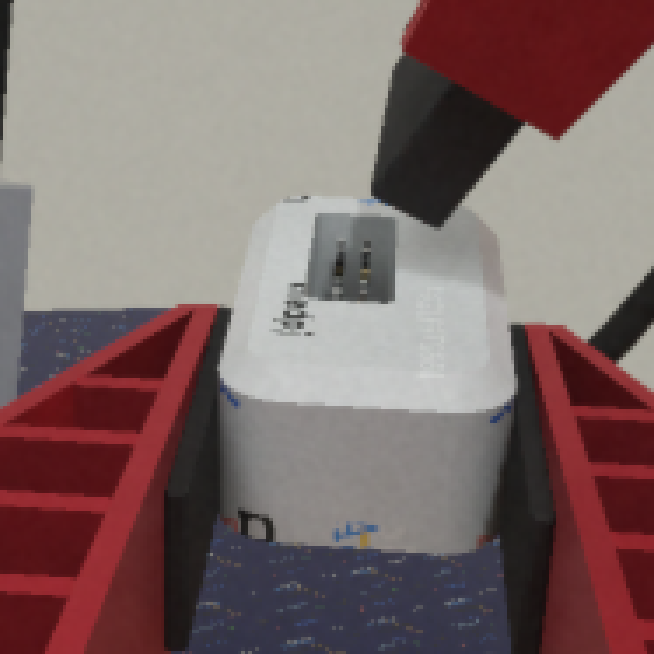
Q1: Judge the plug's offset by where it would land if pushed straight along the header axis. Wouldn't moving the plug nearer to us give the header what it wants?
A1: Yes
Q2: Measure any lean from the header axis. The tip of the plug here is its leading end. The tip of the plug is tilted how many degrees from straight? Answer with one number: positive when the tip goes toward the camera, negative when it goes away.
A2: -21°
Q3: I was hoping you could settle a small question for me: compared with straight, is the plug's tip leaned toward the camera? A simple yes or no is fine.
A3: No
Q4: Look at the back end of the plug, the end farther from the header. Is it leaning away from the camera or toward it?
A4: Toward it
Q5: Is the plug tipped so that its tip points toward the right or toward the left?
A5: Its tip points toward the left.
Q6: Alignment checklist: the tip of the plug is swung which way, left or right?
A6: left
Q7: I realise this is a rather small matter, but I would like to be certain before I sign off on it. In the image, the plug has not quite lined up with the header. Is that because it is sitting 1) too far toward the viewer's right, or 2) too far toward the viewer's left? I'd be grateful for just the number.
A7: 1
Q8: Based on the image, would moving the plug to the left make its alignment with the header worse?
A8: No
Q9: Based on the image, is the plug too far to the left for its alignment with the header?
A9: No
